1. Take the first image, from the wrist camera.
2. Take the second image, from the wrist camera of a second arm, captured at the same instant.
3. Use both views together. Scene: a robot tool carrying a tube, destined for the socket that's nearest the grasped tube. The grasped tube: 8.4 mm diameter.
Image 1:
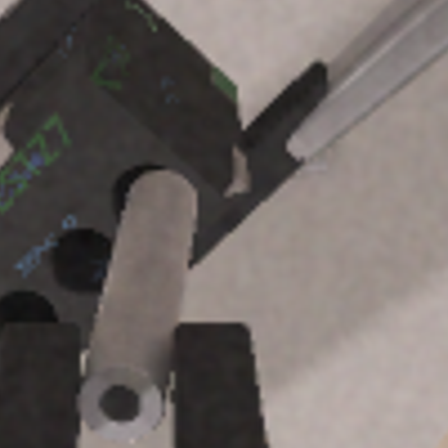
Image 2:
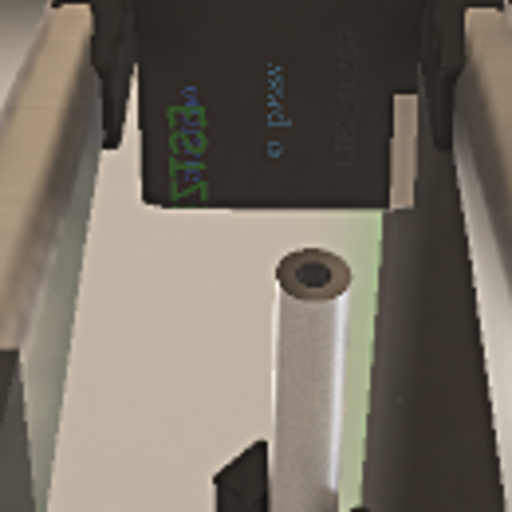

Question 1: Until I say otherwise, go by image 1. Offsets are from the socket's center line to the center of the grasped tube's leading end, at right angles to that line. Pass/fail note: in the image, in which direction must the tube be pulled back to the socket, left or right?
Left
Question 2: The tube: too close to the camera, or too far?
Too close
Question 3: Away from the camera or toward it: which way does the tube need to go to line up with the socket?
away
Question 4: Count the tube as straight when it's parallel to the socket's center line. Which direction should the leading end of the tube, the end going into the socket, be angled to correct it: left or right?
left
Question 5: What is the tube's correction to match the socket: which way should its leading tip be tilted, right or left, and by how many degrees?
Left, 4 degrees
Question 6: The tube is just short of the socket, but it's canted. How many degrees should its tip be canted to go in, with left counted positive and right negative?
+4°
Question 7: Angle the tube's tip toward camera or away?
away
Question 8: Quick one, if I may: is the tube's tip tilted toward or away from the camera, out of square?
Toward
